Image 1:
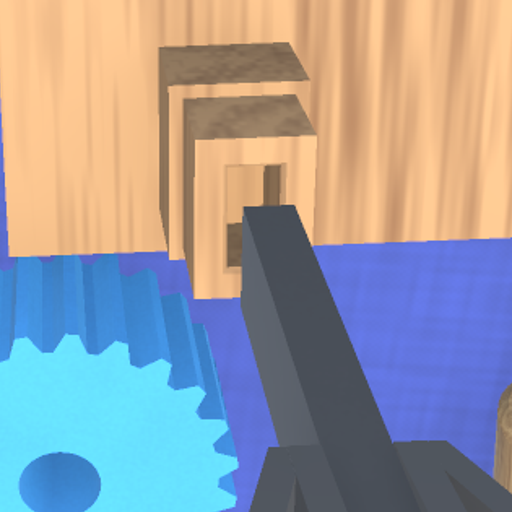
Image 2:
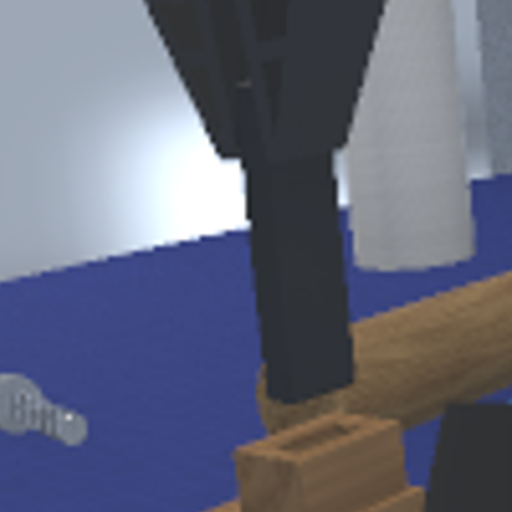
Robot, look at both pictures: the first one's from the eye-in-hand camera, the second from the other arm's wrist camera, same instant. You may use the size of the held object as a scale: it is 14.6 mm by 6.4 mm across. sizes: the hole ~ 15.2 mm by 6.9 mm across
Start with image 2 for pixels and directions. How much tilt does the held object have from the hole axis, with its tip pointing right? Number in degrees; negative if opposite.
-0.5
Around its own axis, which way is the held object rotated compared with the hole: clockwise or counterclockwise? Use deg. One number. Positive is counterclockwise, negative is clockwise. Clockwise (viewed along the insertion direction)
0.0
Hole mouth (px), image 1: [254, 219]
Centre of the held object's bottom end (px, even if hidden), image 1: [265, 252]
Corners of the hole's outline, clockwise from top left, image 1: [228, 169], [281, 167], [278, 267], [227, 269]
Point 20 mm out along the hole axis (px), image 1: [287, 316]
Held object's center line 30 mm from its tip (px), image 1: [326, 431]
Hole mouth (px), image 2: [317, 436]
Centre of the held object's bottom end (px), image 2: [312, 394]
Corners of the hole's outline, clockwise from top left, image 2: [270, 446], [334, 421], [363, 425], [299, 451]
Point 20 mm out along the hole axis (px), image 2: [303, 318]
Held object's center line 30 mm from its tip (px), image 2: [293, 214]
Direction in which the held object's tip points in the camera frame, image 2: [0.07, 0.96, 0.26]
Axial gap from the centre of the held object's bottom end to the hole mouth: 7.1 mm
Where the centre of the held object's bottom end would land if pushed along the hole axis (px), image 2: [318, 435]
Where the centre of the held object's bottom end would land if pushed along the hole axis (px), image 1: [254, 220]
